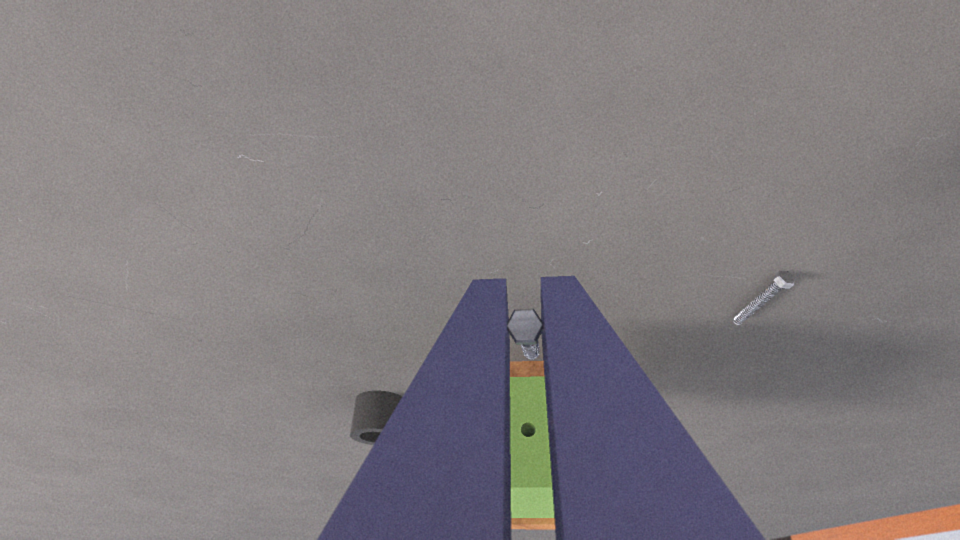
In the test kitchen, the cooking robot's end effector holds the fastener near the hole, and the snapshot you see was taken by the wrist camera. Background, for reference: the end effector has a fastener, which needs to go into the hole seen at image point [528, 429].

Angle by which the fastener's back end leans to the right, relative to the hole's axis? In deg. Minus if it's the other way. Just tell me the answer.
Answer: -2

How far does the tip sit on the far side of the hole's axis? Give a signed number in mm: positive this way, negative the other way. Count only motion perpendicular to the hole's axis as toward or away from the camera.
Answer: -4.3

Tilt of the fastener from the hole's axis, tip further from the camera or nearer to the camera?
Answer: Further

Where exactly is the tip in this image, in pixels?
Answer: (531, 351)

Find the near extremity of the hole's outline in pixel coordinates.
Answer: (528, 437)

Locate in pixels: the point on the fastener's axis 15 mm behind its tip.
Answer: (527, 337)

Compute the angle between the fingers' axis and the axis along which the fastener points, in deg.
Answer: 53 degrees

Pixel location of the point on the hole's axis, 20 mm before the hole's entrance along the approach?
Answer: (526, 402)

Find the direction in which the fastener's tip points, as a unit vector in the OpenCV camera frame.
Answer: [0.14, 0.28, 0.95]

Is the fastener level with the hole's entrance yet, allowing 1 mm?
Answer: No

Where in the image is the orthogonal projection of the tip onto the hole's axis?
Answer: (523, 331)

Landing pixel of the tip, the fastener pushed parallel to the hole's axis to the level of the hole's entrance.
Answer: (533, 445)

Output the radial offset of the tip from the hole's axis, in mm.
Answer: 4.5 mm
